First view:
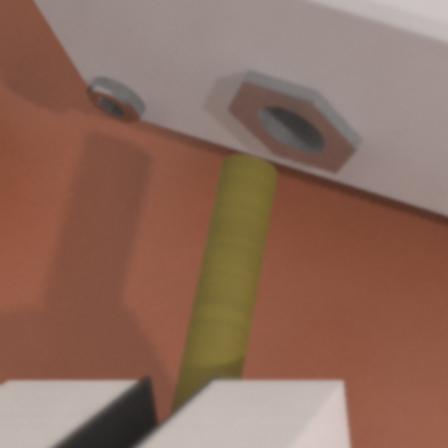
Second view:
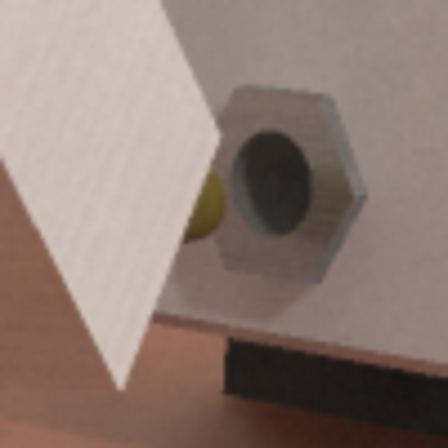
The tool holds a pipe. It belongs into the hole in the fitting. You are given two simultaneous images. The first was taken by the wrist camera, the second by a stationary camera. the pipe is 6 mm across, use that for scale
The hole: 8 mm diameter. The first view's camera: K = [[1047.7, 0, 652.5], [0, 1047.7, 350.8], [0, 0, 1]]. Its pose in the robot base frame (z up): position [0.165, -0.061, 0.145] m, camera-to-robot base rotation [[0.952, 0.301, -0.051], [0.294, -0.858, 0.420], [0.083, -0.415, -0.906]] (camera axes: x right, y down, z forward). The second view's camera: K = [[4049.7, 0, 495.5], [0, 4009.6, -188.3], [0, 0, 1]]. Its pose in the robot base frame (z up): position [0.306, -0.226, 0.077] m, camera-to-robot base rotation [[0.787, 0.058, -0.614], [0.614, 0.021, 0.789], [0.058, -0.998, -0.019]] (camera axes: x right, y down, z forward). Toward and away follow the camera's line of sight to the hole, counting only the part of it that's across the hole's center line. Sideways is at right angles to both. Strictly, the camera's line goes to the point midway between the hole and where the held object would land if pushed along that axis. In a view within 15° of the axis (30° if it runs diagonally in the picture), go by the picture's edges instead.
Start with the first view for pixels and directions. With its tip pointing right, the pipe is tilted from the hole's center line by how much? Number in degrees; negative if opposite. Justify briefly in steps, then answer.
Tip at x=249, y=170
20 mm back along its center line: x=219, y=329
If it were straight, that would be at x=162, y=319
The difference has a component of 53.6 px right
At about 10.23 px/mm, that's 53.6 / 10.23 = 5.2 mm
Its back end leans asin(5.2 / 20) = 15° that way, so its tip points left
Answer: -15
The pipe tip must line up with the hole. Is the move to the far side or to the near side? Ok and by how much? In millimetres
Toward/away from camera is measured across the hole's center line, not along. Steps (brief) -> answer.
The first view: tip at x=249, y=170, hole at x=291, y=129
The second view: tip at x=188, y=200, hole at x=270, y=184
Let g be the gap along the axis, d the offset away from the first view's camera, and s the offset to the right in the first view
s ≈ -1.8 mm
In the first view it looks 6.3 mm out along the axis: 0.89 g + 0.46 d = 6.3
In the second view it looks 0.7 mm across the axis (down is positive): 0.79 d + 0.62 s = 0.7
Solving: g = 5.9 mm, d = 2.3 mm
Answer: Near side, 2.3 mm
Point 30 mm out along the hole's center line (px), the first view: x=163, y=355
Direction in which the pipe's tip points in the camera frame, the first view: [0.00, -0.91, 0.41]
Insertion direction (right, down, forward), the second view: [0.61, 0.02, 0.79]
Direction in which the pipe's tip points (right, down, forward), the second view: [0.35, 0.00, 0.93]
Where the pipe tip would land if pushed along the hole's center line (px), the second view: x=243, y=196
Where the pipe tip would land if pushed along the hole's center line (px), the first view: x=272, y=129
